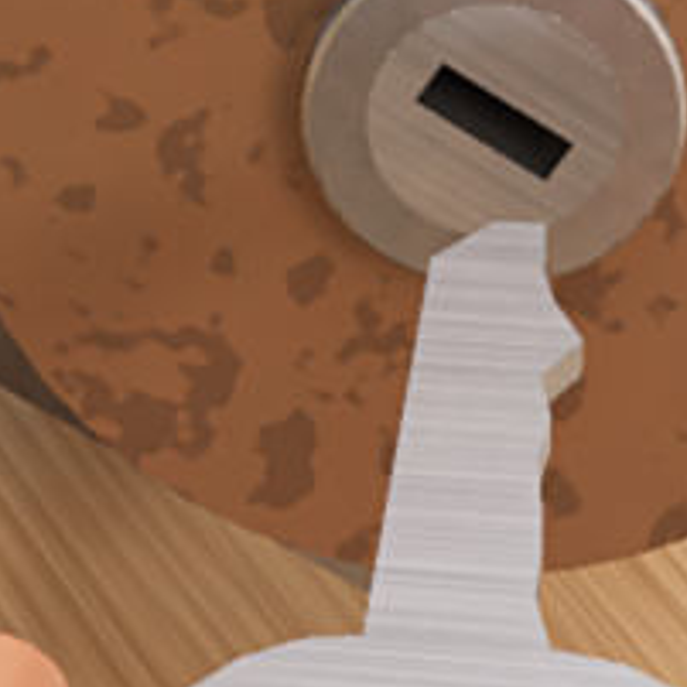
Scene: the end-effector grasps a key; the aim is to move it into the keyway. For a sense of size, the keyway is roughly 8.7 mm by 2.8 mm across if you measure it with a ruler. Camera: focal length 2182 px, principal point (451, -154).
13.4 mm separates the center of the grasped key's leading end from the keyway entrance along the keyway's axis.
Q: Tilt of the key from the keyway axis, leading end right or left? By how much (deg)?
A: 7° right
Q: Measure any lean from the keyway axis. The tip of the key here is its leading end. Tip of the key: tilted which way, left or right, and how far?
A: 7° to the right
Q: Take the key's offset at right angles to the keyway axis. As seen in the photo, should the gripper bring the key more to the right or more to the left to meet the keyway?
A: It should bring it more to the left.
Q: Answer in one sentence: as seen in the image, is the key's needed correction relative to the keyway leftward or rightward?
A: Its needed correction is leftward.
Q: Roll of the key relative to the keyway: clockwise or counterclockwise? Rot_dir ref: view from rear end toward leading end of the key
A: Counterclockwise
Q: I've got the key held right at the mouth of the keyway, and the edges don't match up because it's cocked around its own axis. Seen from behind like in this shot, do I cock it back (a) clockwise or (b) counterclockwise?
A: a
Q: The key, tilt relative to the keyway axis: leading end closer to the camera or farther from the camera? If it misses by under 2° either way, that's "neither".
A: Closer
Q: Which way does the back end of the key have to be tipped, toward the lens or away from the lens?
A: Toward the lens
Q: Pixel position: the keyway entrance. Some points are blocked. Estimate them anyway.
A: (494, 122)
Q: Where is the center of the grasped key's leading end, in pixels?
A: (520, 239)
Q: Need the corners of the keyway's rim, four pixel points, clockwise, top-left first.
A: (443, 61), (574, 143), (545, 182), (413, 100)
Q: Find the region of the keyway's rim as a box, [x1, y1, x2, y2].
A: [413, 61, 574, 182]
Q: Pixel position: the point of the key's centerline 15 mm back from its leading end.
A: (491, 465)
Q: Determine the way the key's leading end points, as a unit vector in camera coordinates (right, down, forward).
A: [0.11, -0.49, 0.87]
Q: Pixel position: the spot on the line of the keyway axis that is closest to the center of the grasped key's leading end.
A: (499, 245)
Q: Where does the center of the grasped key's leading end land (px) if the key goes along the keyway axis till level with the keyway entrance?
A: (513, 117)
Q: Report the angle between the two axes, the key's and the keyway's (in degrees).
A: 12
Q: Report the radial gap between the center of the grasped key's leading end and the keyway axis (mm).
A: 1
